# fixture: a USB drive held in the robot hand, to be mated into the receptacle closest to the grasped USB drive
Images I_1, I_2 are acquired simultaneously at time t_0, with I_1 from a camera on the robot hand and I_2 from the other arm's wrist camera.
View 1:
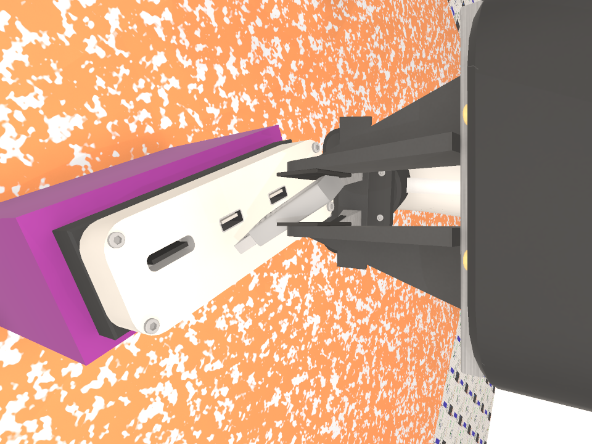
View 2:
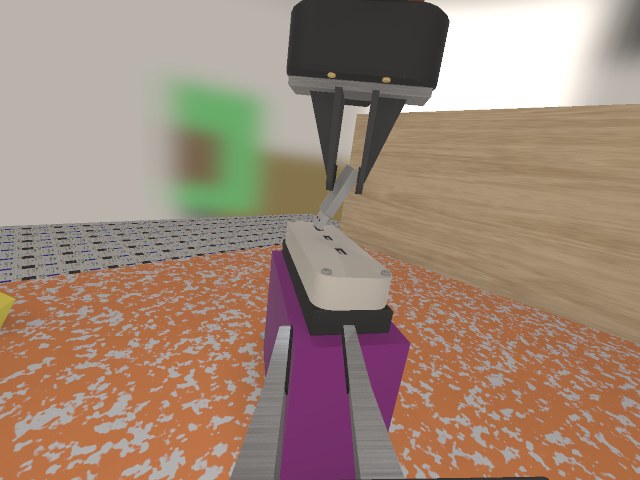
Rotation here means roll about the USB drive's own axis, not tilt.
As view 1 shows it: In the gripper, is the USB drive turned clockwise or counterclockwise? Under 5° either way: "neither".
Counterclockwise
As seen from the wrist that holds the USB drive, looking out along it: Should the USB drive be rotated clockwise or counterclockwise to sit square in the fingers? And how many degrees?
Clockwise, 30.2°
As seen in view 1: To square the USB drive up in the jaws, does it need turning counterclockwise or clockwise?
Clockwise
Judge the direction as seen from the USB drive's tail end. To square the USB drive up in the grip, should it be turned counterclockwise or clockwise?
Clockwise
